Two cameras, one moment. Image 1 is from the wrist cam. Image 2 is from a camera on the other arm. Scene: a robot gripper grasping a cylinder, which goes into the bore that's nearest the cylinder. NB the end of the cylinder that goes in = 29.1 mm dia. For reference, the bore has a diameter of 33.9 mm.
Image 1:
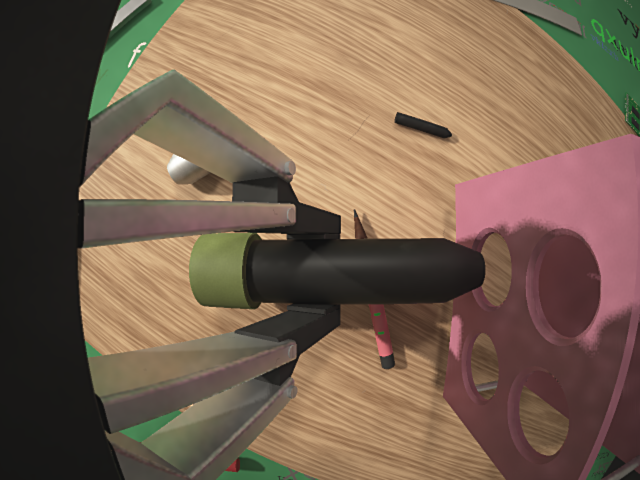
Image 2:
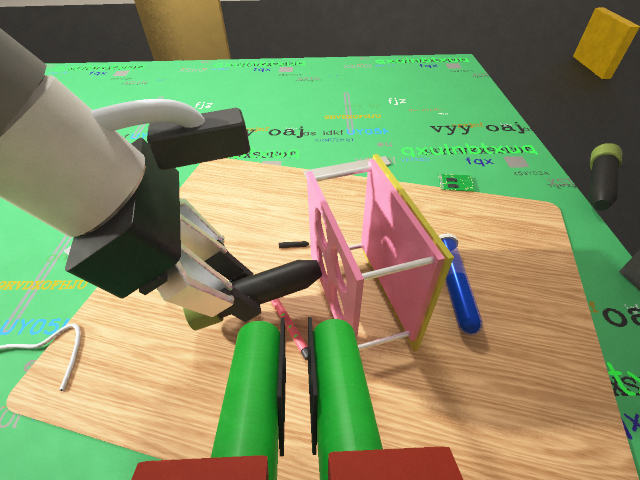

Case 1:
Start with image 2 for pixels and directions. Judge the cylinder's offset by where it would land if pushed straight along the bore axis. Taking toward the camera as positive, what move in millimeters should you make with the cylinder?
3.3 mm

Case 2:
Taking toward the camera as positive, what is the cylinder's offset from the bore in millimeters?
-3.3 mm

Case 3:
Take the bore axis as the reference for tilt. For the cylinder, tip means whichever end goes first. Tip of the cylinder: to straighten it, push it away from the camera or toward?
Away

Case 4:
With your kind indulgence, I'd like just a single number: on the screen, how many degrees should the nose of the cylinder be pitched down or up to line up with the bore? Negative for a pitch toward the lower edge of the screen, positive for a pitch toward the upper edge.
-5°

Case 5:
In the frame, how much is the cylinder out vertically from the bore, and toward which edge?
3.1 mm, toward the bottom edge

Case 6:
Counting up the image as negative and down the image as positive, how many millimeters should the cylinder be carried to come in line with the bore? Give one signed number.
-3.1 mm

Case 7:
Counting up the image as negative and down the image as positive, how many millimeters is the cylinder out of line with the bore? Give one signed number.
+3.1 mm
